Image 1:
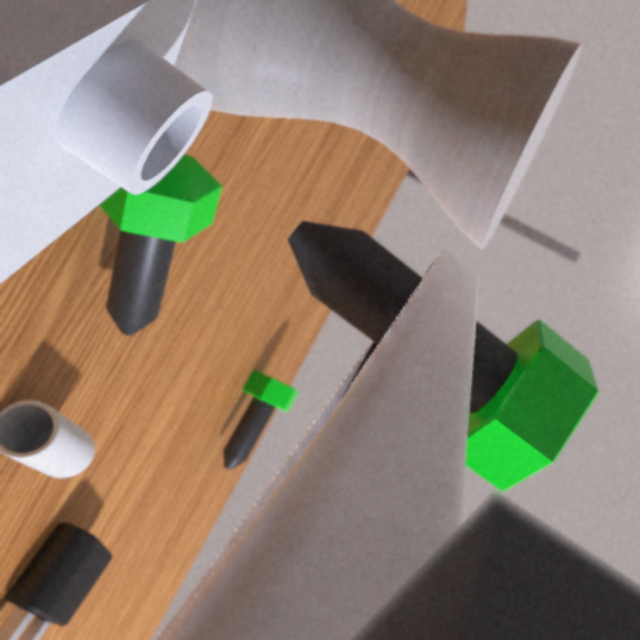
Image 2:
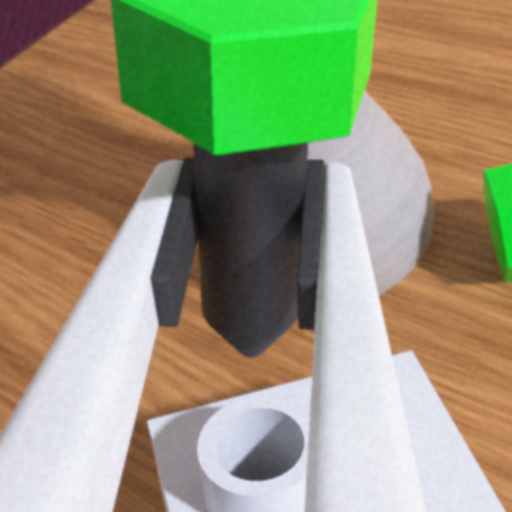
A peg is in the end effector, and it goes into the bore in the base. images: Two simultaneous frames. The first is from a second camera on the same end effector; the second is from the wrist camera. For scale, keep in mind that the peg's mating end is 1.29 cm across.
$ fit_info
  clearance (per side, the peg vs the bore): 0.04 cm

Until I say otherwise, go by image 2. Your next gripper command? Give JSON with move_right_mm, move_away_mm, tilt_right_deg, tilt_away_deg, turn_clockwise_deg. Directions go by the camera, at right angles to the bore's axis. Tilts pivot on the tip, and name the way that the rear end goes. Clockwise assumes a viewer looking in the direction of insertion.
{"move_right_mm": 0.0, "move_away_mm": 0.0, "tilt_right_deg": -3, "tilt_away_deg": 0, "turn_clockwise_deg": 0}

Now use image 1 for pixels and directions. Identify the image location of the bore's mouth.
x=172, y=143

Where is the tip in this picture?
x=295, y=230

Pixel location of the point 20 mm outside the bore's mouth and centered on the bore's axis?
x=291, y=227

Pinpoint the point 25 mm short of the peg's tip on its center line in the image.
x=425, y=330

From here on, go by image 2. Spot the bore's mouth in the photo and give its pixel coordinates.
x=259, y=443

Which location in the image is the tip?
x=251, y=347

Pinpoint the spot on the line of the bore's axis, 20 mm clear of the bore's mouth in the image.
x=251, y=350

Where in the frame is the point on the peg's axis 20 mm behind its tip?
x=251, y=231

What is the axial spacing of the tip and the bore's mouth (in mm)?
20.6

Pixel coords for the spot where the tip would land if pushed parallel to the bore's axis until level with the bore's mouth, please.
x=259, y=443

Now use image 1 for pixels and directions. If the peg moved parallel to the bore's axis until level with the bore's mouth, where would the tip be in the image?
x=172, y=143
